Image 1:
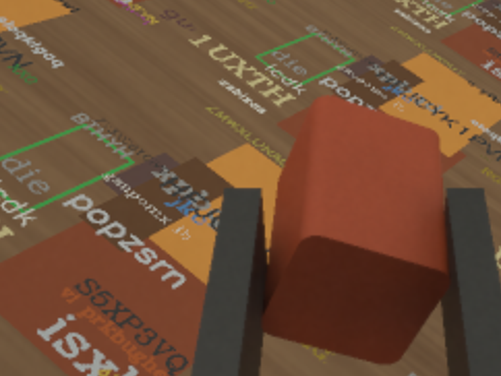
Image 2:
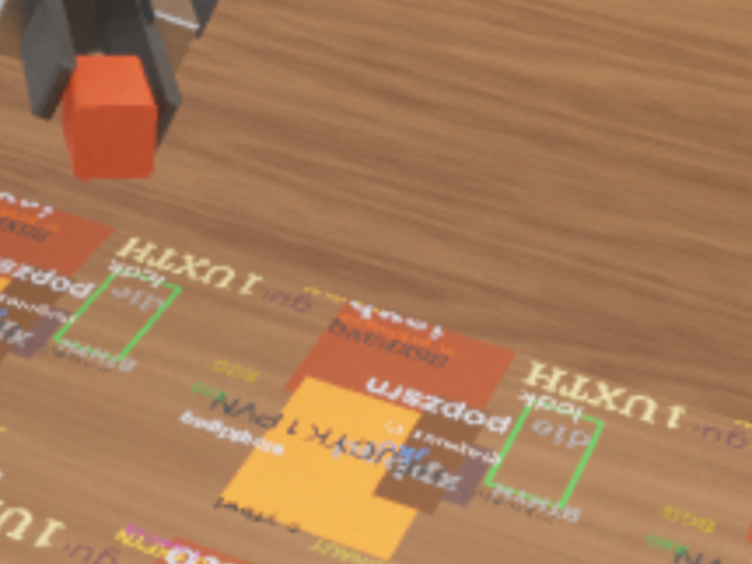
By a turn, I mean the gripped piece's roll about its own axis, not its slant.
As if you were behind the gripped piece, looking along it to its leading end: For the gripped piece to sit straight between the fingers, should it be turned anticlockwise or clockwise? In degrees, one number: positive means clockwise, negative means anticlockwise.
-21
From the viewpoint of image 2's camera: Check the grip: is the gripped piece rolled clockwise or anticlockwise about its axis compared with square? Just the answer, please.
Anticlockwise
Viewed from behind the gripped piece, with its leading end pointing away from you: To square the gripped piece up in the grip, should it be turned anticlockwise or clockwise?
Anticlockwise
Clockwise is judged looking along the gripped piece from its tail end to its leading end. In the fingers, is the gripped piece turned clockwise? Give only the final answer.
Yes
